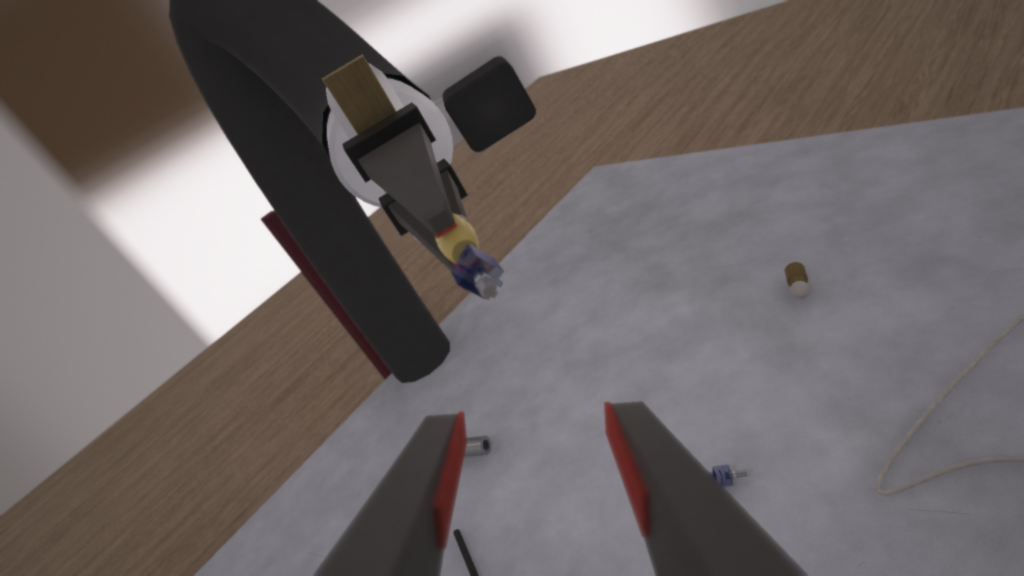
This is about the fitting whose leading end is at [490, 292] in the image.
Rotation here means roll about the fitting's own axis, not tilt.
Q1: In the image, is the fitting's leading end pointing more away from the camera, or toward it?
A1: toward

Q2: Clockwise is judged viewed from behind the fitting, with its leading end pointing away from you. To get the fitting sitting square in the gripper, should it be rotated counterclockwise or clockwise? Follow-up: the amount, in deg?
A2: counterclockwise, 27°
